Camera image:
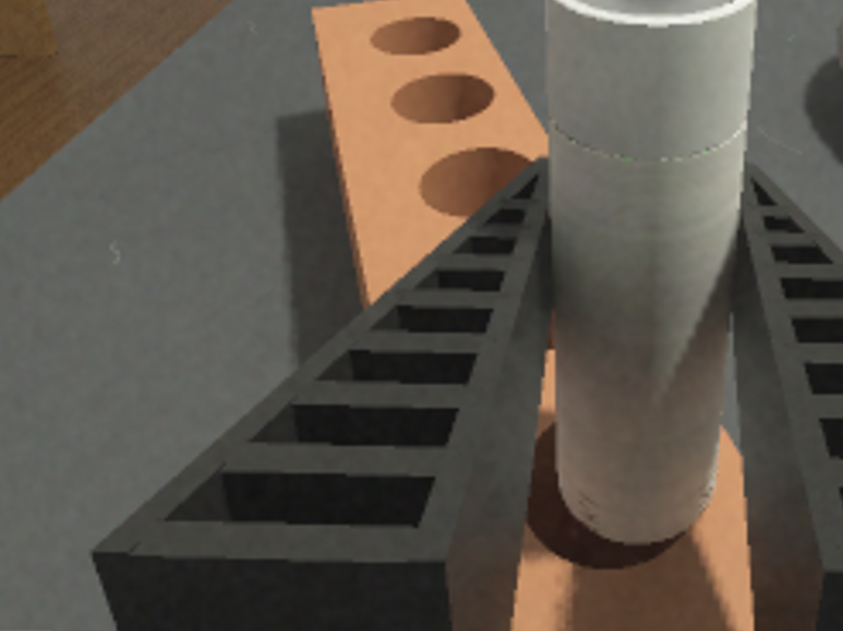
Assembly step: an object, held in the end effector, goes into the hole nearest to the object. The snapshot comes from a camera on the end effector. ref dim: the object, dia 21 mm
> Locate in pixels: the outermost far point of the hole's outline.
[612, 404]
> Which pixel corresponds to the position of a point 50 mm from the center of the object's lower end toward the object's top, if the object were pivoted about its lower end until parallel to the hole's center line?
[646, 148]
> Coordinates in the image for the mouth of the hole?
[610, 478]
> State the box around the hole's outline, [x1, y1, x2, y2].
[519, 404, 700, 569]
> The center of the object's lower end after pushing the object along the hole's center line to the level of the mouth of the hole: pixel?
[637, 473]
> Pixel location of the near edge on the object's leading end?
[637, 546]
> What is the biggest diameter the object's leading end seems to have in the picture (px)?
159 px
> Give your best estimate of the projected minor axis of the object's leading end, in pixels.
142 px
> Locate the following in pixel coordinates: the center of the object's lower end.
[637, 468]
